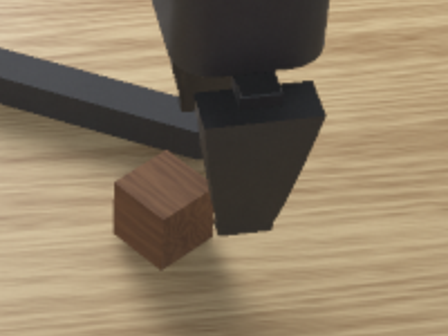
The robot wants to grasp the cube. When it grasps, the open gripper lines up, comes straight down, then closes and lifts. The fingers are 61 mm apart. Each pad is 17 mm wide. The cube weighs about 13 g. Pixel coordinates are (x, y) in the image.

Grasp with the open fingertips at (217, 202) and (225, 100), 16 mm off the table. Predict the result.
A finger hits the cube on the way in.
